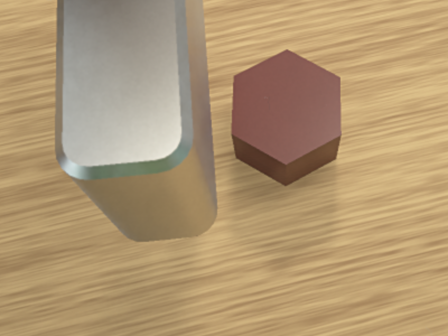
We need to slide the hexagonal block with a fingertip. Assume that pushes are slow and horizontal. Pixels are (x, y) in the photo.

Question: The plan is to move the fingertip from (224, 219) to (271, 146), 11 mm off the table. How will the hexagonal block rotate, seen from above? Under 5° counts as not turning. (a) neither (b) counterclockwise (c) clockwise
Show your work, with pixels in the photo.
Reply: In the photo, it goes mostly up.
The center of mass is at (286, 118).
The push's line passes through the center of mass.
Pushing up, through the center of mass, slides it with almost no turn.
Answer: a
